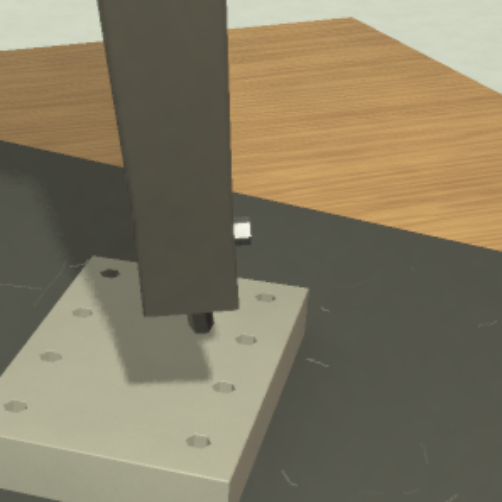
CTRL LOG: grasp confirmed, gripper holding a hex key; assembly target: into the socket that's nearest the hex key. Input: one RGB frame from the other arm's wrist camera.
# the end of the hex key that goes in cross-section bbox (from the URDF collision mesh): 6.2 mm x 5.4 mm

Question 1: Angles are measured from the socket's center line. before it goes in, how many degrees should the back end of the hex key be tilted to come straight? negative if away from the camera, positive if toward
-33°
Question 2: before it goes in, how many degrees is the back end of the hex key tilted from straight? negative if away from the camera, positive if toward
+33°
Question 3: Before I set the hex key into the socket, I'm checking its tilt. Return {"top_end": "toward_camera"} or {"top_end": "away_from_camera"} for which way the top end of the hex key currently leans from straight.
{"top_end": "toward_camera"}
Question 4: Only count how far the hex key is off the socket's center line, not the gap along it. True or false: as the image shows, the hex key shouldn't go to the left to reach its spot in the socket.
True
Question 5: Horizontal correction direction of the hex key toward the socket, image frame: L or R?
R
